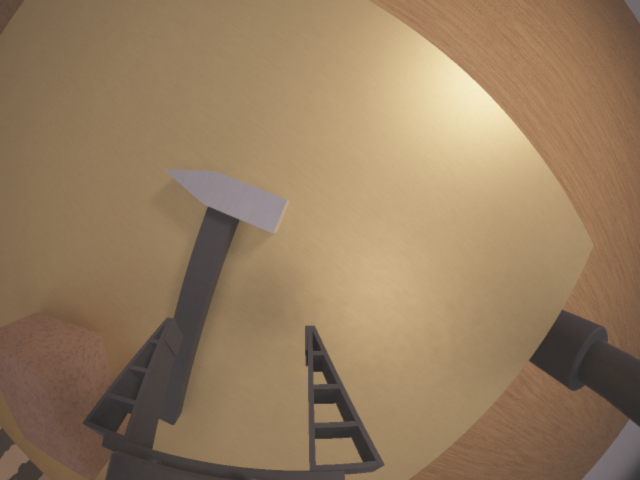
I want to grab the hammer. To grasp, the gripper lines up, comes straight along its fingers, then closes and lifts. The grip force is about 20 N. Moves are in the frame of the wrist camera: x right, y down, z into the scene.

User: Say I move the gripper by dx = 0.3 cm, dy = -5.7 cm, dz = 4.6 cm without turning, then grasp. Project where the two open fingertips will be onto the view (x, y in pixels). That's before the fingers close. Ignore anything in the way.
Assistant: (212, 223) and (313, 224)

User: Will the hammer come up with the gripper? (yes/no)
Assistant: no

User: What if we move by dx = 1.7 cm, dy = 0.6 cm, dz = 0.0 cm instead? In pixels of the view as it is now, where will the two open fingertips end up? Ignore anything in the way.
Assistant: (208, 340) and (339, 344)

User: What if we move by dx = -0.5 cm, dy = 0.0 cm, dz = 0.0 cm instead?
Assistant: (171, 326) and (295, 334)
